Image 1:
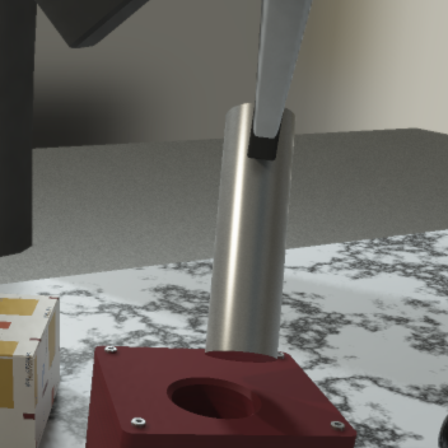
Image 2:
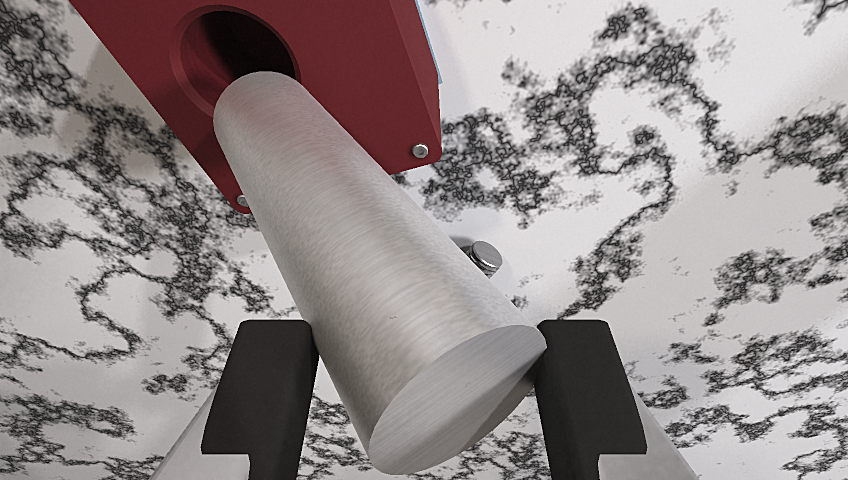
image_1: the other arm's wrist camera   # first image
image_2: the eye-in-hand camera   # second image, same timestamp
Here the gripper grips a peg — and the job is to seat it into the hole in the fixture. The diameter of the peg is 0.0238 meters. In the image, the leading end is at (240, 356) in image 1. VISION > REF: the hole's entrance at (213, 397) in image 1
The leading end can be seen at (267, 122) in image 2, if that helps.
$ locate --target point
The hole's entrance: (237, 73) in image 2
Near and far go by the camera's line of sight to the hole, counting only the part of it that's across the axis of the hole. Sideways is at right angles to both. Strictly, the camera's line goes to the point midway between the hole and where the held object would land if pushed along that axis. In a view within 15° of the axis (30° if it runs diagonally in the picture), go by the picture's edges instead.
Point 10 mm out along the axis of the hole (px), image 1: (218, 369)
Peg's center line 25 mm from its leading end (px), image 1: (247, 283)
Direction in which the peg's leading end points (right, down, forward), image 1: [-0.10, 0.98, -0.16]
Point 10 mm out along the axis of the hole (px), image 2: (224, 91)
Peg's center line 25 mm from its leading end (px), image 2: (301, 170)
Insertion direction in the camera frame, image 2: [0.00, -0.69, 0.72]
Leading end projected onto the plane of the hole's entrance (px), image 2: (279, 99)
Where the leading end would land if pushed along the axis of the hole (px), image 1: (235, 389)
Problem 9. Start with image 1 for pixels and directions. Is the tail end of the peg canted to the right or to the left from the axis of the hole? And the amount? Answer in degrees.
4° left
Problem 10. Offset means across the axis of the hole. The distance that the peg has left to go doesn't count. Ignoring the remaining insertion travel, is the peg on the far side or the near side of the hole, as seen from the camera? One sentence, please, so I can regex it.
It is on the far side.
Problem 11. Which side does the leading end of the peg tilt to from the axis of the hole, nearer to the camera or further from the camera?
Nearer
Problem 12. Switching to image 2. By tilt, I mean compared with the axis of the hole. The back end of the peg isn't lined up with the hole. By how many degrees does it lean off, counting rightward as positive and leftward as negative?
+20°
